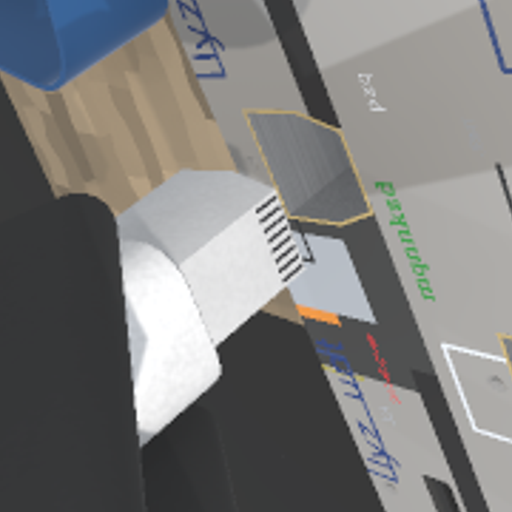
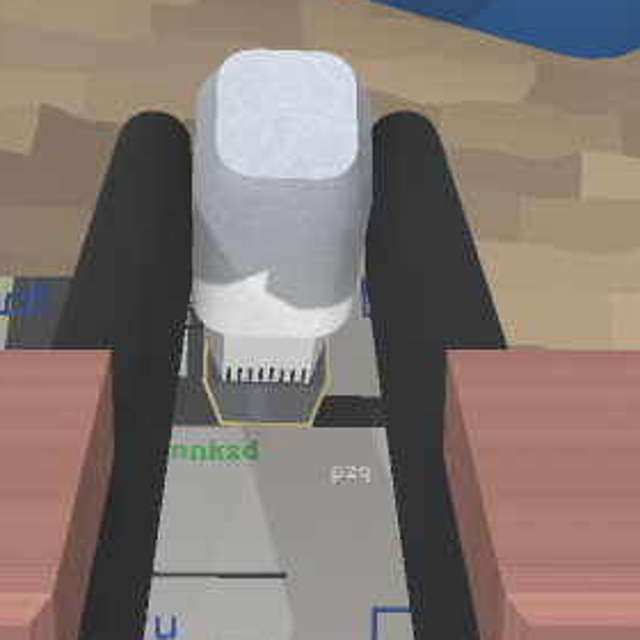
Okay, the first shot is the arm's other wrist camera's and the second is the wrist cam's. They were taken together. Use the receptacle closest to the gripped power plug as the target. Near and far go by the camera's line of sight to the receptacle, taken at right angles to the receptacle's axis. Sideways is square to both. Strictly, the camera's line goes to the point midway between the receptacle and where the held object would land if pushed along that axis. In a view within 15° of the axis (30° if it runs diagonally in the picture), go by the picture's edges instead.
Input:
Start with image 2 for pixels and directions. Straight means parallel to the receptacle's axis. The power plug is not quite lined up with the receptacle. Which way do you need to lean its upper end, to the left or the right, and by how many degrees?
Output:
To the left, 2.9°
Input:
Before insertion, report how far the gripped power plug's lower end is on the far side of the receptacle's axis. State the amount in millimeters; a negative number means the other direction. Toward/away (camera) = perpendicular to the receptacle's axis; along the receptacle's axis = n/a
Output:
-1.1
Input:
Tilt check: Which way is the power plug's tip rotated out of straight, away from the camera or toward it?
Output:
The tip is rotated 4.8° away from the camera.
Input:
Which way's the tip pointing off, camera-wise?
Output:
Away from the camera.
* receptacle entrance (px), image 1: (309, 168)
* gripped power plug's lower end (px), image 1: (246, 225)
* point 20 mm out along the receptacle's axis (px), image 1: (196, 259)
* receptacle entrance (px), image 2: (266, 370)
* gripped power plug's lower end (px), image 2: (265, 328)
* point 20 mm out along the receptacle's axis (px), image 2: (265, 288)
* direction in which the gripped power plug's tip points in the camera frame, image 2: [-0.05, 0.54, 0.84]
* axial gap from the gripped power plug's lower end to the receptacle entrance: 12.5 mm
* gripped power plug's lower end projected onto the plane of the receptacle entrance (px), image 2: (266, 378)
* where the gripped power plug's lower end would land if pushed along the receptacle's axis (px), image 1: (315, 169)
